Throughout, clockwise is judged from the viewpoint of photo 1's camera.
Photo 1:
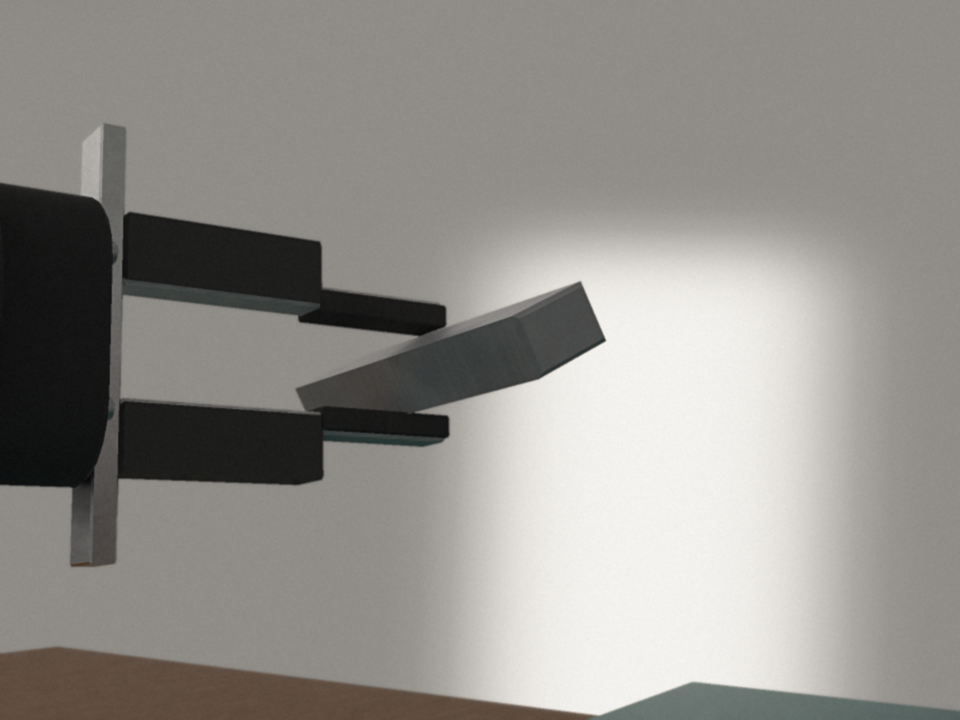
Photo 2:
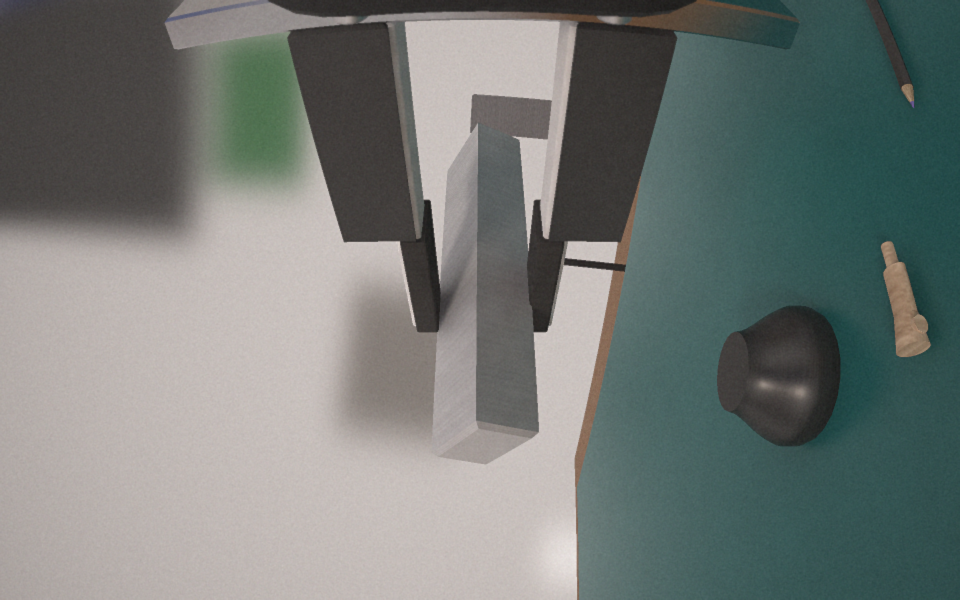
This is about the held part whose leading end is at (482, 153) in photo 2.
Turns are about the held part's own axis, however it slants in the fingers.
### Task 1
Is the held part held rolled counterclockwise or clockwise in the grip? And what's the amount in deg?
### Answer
counterclockwise, 27.5 degrees
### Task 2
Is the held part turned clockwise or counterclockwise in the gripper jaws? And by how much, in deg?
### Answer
counterclockwise, 27.5 degrees
